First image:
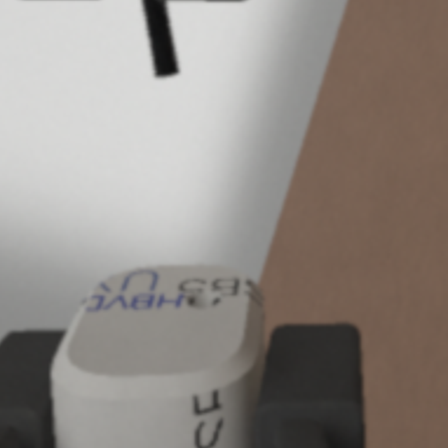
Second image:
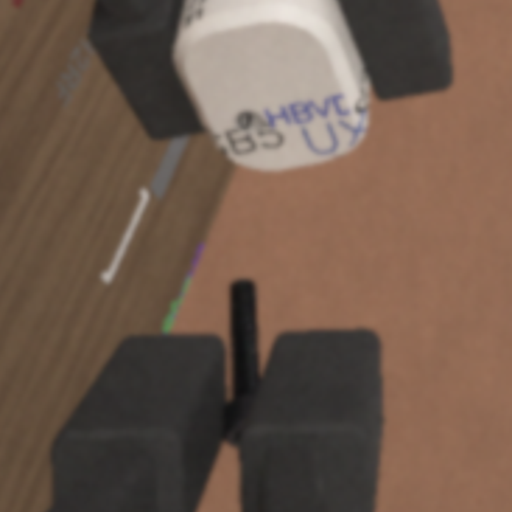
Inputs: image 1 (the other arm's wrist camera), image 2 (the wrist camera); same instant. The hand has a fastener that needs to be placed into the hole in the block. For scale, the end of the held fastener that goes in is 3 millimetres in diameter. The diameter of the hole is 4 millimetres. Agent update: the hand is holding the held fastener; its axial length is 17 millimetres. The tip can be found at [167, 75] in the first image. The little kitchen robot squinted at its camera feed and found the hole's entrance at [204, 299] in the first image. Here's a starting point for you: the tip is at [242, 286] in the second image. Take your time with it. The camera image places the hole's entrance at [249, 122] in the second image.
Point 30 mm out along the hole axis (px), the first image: [193, 32]
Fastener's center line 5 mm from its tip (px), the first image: [159, 29]
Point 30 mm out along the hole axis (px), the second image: [218, 333]
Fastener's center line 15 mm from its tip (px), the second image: [246, 415]
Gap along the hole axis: 26 mm
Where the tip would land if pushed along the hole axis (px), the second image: [266, 110]
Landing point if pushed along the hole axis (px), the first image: [178, 306]

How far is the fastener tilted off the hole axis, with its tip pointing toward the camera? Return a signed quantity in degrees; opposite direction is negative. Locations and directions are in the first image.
3

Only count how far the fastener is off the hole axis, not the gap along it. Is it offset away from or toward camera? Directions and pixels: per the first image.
Toward

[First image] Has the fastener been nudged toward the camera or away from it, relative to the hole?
Toward it

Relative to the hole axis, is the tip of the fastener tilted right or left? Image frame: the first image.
Right

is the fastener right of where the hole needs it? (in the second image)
yes

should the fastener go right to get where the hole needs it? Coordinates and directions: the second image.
no

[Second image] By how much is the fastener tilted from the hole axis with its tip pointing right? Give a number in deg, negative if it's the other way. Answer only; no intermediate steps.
-8

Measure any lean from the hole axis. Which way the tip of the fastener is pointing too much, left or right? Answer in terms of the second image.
It points too much to the left.
